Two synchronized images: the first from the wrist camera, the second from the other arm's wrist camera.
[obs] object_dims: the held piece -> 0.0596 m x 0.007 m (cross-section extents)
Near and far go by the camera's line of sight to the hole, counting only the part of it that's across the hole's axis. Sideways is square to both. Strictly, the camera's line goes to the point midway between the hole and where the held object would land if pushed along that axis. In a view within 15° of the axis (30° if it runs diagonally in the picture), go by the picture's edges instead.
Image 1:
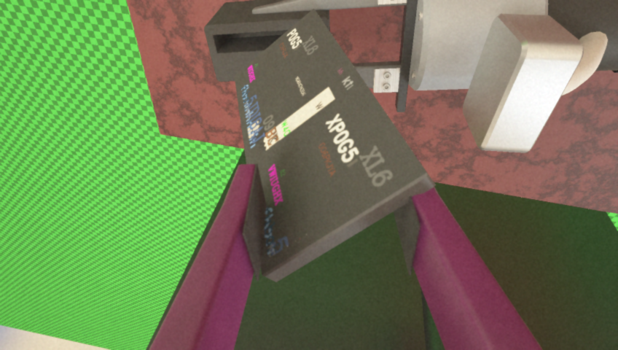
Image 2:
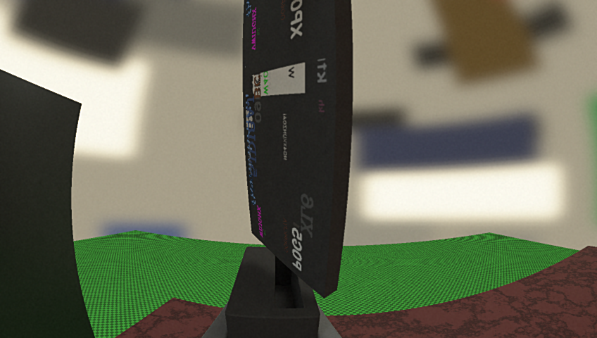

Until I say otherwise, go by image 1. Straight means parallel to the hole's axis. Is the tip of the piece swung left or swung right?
It's swung left.
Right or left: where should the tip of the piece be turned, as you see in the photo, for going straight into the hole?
right
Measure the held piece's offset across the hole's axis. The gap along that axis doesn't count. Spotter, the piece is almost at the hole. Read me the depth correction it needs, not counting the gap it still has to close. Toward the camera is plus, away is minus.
-3.1 mm
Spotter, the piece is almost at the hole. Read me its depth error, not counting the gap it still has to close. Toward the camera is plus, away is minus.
+3.1 mm
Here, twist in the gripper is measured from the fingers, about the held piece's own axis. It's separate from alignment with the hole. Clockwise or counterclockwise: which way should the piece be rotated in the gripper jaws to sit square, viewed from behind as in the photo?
Clockwise
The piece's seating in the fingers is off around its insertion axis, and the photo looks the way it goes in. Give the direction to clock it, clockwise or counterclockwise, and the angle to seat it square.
clockwise, 31°
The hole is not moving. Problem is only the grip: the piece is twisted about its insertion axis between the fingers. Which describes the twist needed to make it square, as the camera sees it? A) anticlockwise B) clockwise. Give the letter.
B
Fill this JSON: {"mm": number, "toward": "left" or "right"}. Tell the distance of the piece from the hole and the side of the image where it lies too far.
{"mm": 6.6, "toward": "right"}
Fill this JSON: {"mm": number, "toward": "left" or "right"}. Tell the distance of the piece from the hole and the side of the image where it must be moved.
{"mm": 6.6, "toward": "left"}
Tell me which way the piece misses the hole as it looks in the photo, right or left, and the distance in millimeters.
Right, 6.6 millimeters
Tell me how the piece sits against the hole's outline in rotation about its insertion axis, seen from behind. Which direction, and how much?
Counterclockwise, 32 degrees
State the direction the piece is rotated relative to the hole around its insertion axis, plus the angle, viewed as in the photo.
counterclockwise, 32°
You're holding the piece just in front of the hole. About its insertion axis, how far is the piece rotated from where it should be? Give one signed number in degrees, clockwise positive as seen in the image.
-32°
